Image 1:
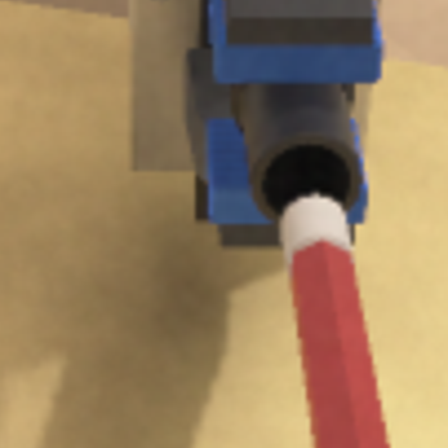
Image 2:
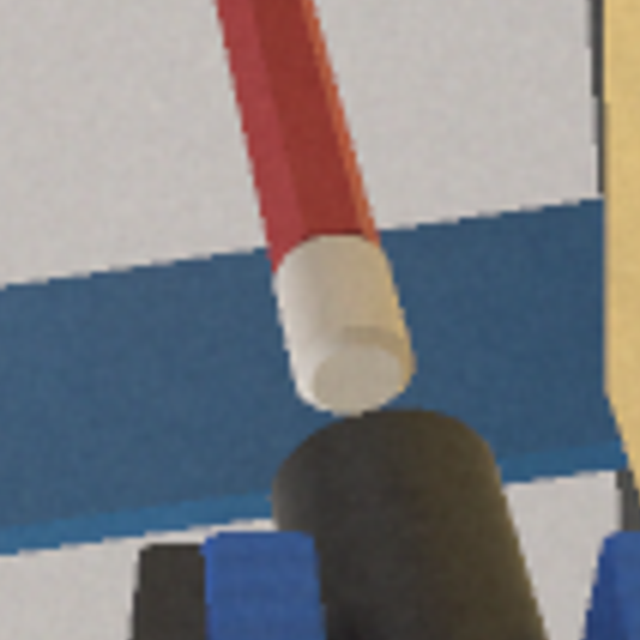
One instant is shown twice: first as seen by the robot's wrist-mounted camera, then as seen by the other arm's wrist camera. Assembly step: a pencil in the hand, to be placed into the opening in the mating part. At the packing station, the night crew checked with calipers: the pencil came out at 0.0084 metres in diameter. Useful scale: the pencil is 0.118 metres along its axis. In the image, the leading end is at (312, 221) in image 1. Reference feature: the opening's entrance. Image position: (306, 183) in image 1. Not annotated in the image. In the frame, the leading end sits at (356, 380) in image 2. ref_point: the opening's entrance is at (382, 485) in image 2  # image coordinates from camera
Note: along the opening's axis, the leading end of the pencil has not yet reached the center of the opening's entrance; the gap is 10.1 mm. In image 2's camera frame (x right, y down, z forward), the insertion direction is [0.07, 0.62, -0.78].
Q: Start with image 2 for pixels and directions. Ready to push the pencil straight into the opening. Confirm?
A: Yes. It's lined up and straight, so slide it straight in.
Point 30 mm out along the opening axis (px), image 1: (326, 303)
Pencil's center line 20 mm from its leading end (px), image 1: (326, 303)
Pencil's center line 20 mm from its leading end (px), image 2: (312, 198)
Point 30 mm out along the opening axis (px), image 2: (312, 199)
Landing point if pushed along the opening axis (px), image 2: (382, 485)
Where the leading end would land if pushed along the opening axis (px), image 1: (306, 183)
